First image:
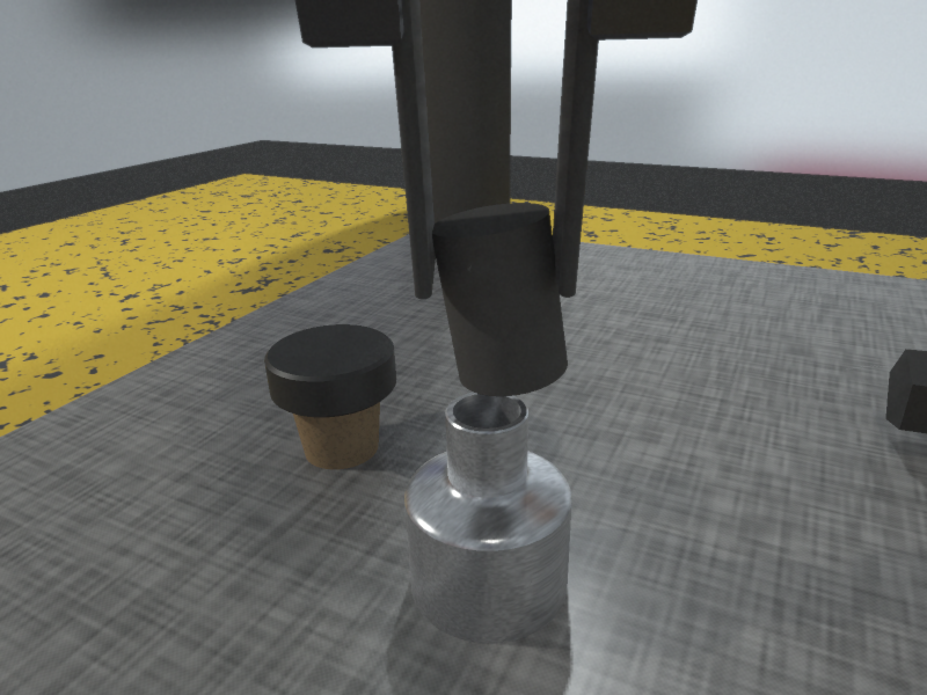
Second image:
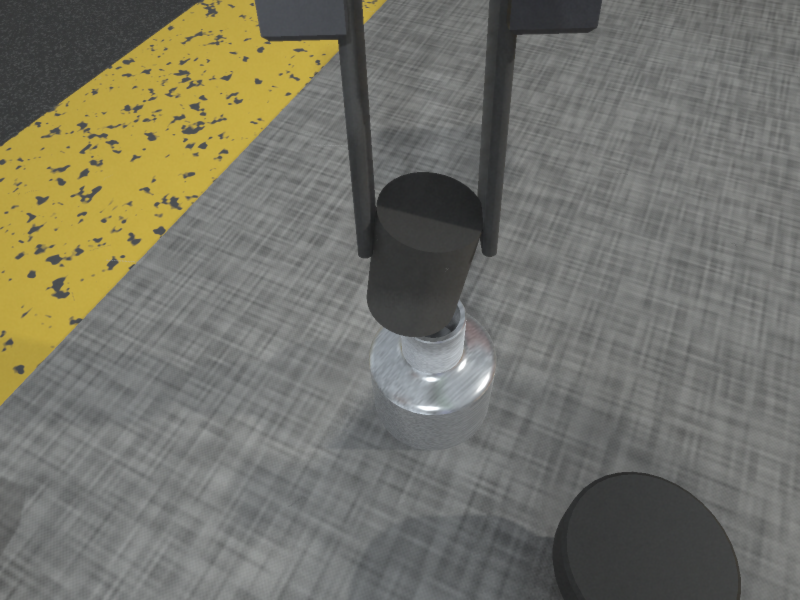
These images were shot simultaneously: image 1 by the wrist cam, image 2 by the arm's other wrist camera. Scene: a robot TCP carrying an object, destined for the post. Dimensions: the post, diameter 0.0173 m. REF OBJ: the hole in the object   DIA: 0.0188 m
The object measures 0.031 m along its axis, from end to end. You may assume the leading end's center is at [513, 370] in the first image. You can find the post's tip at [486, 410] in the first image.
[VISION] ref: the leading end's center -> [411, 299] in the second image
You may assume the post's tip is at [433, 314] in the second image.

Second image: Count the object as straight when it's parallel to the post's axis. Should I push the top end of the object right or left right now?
Left
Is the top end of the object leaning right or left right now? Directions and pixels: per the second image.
Right
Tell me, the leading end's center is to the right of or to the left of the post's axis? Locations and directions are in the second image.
Left
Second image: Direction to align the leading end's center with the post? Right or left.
Right
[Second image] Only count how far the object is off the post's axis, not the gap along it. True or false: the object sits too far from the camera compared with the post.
False
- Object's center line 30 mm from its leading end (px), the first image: [490, 226]
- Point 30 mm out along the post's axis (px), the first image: [485, 272]
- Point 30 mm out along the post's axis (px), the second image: [434, 236]
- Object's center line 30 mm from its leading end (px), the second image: [430, 215]
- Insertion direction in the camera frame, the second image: [0.04, 0.59, 0.81]
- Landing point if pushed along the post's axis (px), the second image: [412, 318]
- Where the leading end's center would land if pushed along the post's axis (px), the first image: [512, 406]
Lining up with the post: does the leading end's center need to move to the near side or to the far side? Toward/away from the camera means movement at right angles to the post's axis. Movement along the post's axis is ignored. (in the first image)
Near side
